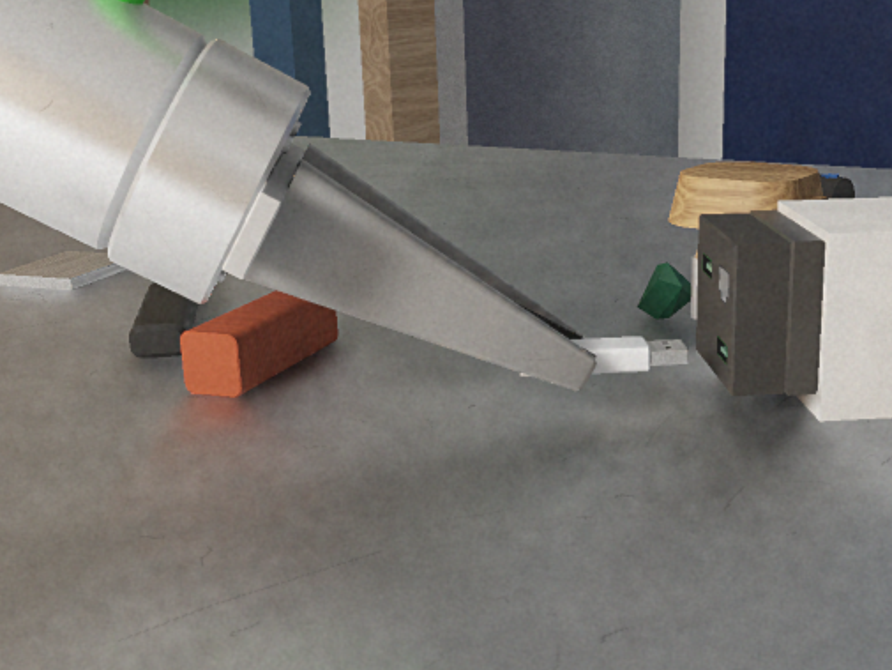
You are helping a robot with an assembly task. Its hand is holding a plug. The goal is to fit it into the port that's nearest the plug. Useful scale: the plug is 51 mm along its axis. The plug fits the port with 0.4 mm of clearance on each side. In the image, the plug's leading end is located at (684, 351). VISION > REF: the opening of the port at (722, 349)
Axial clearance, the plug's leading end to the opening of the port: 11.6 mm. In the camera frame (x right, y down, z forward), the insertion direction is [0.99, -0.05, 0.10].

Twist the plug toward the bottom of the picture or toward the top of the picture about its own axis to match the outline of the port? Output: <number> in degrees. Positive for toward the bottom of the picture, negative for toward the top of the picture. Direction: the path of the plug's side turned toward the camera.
0
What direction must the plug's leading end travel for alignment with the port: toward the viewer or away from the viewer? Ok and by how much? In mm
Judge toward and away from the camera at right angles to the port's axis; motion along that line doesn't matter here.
Can't tell exactly from this view: somewhere between 8.0 mm toward and 2.0 mm away. A closer look or another angle would help.
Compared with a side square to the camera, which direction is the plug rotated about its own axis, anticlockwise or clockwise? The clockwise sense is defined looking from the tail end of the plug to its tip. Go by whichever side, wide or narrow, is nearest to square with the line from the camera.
Clockwise
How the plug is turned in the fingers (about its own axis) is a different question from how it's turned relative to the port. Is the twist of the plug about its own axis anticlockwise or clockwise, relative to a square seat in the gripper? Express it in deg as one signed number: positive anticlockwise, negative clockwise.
0
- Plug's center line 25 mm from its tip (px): (603, 355)
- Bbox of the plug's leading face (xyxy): [680, 339, 689, 364]
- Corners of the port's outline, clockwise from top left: (717, 336), (727, 347), (726, 364), (717, 352)
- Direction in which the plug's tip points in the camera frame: [0.99, -0.05, 0.10]
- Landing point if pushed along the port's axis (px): (722, 349)
